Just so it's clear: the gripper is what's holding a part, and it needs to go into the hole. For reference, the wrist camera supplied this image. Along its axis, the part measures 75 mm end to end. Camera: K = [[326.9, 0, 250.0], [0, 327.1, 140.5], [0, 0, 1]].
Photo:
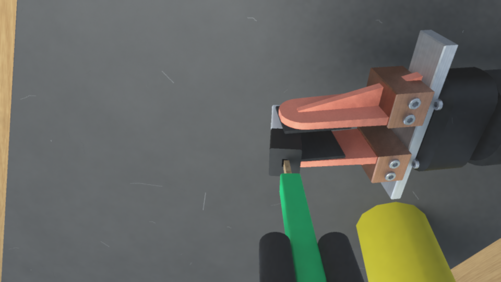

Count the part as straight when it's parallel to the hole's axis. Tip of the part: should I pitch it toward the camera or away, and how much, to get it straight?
Toward, 9°
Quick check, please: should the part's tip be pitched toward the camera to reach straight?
Yes
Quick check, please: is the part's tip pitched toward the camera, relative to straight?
No
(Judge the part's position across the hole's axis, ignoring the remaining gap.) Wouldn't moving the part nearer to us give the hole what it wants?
No
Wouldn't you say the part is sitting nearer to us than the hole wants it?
Yes
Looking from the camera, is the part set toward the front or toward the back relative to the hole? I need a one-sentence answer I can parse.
It is set toward the front.
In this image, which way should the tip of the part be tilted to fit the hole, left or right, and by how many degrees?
Right, 5 degrees
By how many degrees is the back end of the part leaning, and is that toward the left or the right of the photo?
5°, toward the right.
